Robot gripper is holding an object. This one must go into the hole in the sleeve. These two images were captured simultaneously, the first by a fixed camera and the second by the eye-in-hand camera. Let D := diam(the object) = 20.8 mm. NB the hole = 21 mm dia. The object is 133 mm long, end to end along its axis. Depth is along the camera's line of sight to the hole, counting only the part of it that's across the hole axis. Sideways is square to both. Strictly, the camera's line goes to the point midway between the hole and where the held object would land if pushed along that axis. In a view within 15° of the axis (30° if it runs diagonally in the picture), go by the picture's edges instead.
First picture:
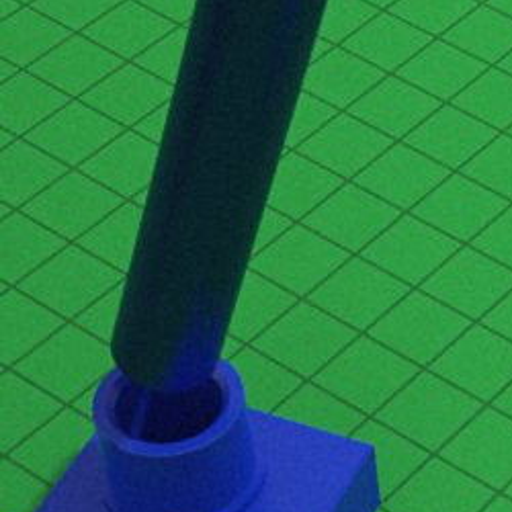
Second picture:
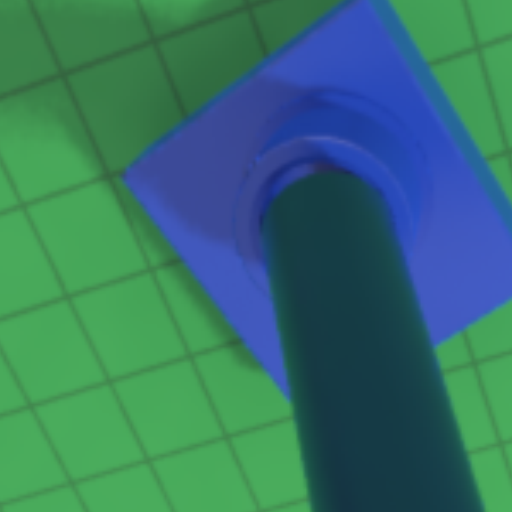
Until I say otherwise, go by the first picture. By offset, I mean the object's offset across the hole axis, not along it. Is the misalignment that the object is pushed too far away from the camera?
Yes

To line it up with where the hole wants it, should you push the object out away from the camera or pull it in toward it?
Pull in

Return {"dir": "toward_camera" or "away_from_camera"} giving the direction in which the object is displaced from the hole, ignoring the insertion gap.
{"dir": "away_from_camera"}

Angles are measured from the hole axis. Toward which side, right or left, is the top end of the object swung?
right

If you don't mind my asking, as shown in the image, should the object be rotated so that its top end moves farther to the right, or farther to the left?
Its top end should move 16° farther to the left.

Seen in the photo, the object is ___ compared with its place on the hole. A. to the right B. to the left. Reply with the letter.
A

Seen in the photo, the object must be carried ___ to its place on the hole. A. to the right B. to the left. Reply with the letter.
B

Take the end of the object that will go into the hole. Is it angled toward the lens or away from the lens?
Away from the lens
